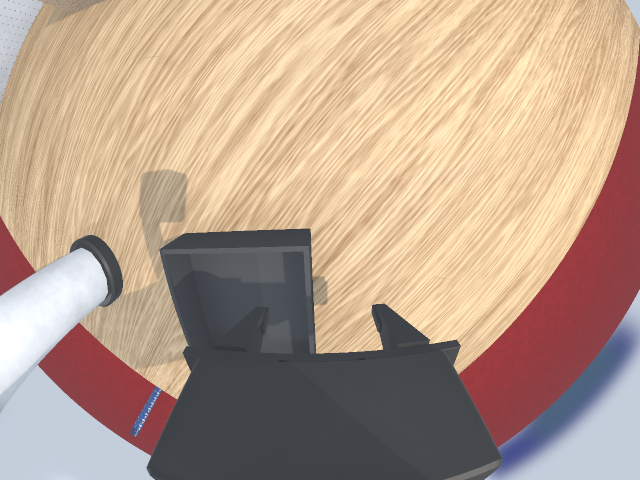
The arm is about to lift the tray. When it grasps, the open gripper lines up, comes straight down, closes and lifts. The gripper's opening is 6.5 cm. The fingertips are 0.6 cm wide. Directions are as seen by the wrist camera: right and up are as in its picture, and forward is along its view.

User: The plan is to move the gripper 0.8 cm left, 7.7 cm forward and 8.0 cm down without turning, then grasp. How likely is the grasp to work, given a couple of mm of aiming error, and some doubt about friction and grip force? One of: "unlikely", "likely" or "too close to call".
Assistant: likely
